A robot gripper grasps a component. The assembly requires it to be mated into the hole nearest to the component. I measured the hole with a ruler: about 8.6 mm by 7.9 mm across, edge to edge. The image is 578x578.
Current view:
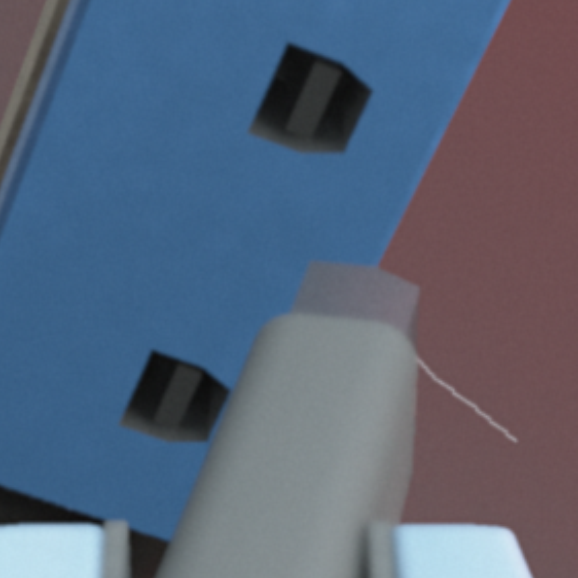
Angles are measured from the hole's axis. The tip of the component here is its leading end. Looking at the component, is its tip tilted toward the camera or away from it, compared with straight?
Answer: away
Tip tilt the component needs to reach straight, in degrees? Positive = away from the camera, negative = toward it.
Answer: -4°
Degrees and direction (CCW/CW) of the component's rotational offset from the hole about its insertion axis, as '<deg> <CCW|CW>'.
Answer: 22 CCW
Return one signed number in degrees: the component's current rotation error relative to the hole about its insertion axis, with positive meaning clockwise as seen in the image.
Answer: -22
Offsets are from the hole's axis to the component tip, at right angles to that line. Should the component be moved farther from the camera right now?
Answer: Yes
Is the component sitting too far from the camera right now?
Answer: No
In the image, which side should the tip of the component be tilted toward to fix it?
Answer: Left
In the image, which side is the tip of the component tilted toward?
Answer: Right
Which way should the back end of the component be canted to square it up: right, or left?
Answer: It should be canted right.
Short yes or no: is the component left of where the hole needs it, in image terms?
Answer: No
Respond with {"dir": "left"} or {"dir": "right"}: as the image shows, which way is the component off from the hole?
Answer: {"dir": "right"}
